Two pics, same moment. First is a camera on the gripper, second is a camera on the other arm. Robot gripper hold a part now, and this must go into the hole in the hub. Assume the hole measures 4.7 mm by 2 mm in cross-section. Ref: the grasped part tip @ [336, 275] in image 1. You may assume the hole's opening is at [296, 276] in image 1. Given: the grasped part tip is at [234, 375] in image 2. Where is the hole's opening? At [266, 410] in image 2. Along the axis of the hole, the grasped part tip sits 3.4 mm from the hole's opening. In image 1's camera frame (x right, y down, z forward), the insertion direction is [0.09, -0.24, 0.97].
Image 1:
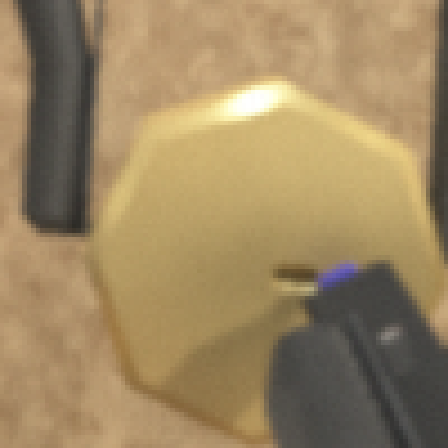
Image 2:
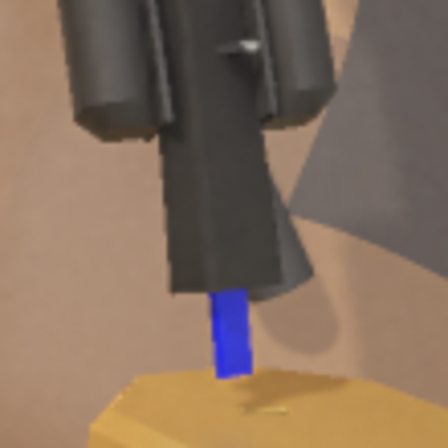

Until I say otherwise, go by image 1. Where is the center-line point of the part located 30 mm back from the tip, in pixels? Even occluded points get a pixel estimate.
[421, 406]
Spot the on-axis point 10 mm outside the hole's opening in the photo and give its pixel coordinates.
[307, 296]
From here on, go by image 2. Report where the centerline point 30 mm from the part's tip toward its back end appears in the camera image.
[199, 35]
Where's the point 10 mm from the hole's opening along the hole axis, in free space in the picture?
[274, 301]
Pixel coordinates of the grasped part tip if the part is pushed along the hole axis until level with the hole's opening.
[231, 413]
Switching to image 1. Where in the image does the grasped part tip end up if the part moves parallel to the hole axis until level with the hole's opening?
[331, 269]
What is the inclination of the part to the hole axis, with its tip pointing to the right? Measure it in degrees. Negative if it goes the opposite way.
-6
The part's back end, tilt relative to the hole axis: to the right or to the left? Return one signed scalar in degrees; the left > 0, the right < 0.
-6
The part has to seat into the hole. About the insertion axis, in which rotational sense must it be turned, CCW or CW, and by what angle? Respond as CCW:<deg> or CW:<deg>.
CW:29
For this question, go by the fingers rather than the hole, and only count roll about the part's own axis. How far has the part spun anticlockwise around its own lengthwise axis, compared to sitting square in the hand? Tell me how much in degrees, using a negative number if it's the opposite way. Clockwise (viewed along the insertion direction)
29
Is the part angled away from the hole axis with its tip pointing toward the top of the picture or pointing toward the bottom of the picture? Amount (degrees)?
Up, 9 degrees
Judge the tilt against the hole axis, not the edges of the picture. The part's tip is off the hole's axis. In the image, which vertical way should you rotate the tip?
Down
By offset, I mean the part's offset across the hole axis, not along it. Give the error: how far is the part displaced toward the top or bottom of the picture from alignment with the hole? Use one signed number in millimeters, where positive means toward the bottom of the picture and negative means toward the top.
-0.8 mm
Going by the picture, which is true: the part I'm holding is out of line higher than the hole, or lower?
higher
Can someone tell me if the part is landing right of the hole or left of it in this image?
It's landing right of it.
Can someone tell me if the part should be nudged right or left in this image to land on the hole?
It should be nudged left.
